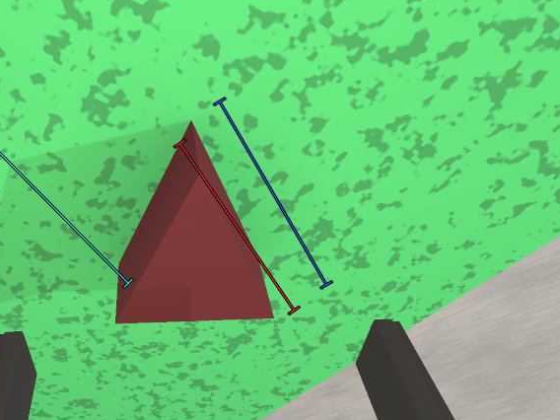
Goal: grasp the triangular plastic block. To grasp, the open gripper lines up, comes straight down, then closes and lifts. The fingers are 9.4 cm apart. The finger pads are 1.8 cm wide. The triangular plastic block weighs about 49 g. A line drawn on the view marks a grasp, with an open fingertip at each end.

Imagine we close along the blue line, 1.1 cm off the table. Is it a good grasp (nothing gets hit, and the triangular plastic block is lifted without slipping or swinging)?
No
